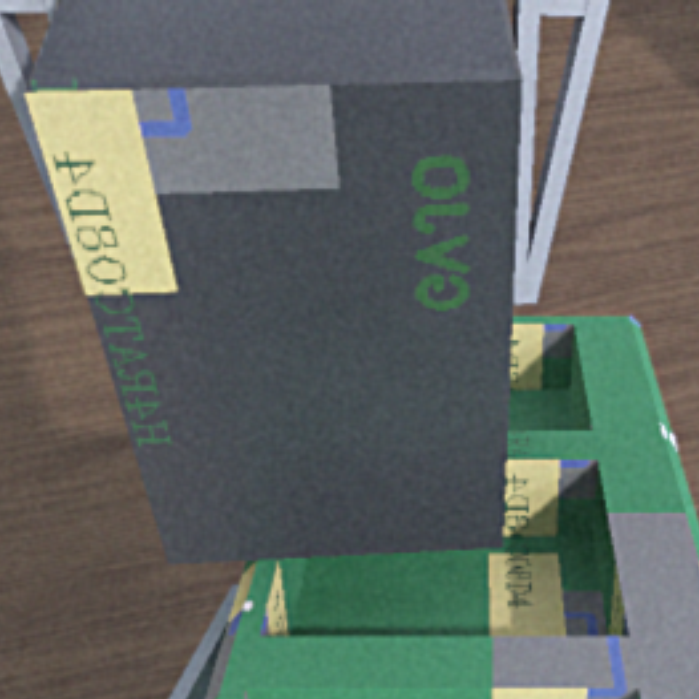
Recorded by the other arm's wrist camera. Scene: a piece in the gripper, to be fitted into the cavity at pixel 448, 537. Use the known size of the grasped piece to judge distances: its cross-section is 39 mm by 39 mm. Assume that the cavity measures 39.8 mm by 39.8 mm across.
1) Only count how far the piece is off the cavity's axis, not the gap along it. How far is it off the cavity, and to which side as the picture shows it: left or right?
13.1 mm to the left
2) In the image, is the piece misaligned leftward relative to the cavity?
Yes
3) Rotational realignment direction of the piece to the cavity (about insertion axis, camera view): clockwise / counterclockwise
clockwise
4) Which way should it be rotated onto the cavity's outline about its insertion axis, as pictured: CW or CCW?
CW
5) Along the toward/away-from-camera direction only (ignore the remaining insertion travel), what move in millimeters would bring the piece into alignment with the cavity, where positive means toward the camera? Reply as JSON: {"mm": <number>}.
{"mm": 14.6}
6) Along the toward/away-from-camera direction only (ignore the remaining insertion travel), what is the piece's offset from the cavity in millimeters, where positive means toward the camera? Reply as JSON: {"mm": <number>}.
{"mm": -14.6}
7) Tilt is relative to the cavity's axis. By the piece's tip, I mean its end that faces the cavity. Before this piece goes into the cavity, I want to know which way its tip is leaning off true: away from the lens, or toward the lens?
Away from the lens
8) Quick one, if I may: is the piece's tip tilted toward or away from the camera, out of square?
Away
